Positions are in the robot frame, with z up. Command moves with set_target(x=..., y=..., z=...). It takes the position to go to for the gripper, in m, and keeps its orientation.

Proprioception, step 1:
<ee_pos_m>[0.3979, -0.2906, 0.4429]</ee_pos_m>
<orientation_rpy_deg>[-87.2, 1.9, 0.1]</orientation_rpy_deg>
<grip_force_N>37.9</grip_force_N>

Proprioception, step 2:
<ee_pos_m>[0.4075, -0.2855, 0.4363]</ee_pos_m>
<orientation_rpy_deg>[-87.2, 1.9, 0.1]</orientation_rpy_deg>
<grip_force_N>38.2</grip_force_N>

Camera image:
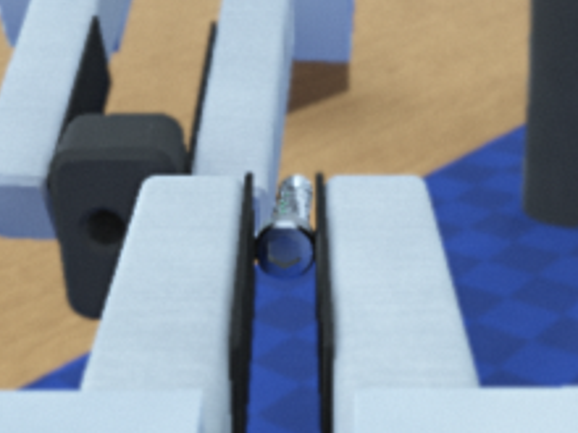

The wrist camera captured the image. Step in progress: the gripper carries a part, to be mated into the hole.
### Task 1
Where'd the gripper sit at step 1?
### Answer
[0.3979, -0.2906, 0.4429]
